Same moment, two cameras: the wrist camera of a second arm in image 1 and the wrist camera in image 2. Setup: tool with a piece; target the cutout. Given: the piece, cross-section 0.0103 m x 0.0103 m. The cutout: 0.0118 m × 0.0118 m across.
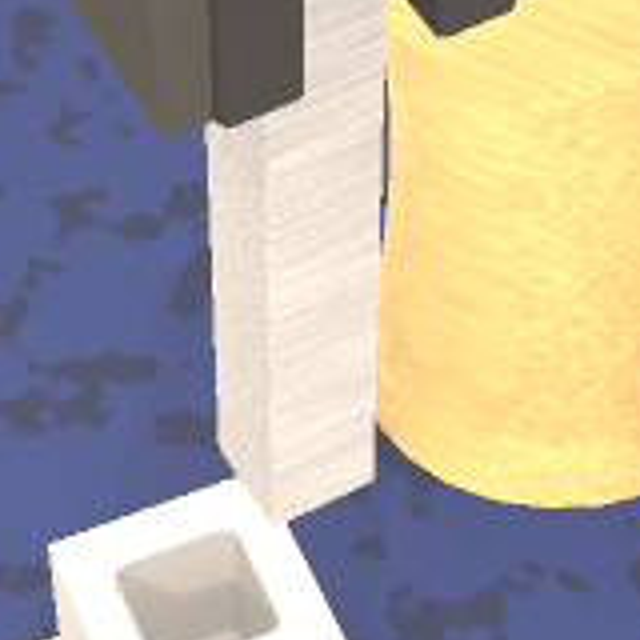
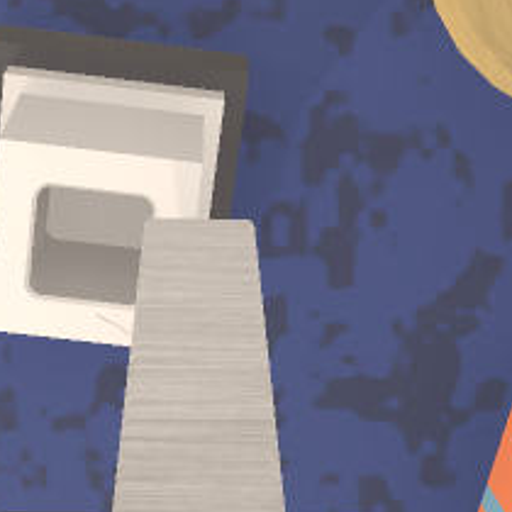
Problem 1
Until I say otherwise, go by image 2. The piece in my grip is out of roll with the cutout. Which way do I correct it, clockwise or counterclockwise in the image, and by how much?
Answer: Clockwise, by 6°.
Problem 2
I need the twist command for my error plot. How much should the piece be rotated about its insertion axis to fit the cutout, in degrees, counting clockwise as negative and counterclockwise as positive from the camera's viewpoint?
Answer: -6°
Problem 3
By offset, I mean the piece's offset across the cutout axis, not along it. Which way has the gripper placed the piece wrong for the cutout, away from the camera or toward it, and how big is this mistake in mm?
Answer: Toward the camera, 2.9 mm.
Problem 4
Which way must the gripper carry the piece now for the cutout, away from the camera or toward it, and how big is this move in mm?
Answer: Away from the camera, 2.9 mm.
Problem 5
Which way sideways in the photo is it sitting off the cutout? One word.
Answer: right
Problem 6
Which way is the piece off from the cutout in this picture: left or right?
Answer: right
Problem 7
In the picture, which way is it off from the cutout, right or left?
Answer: right
